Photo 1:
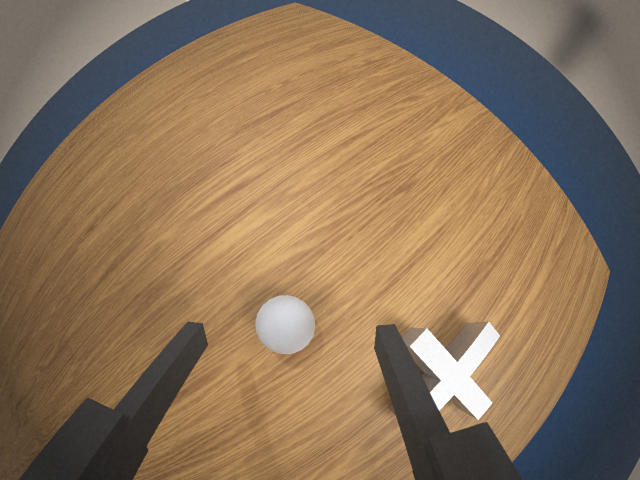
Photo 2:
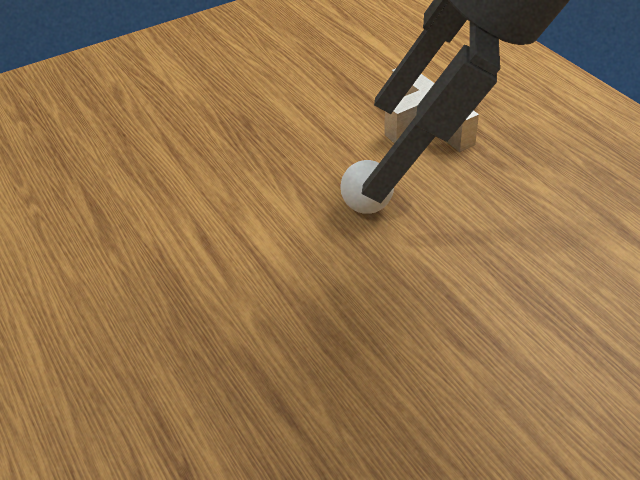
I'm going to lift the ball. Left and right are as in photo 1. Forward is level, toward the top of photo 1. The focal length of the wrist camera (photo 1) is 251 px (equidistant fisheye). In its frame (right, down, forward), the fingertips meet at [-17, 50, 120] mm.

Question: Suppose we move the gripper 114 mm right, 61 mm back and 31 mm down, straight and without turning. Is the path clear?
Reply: No

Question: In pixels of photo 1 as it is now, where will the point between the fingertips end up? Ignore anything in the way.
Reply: [458, 406]
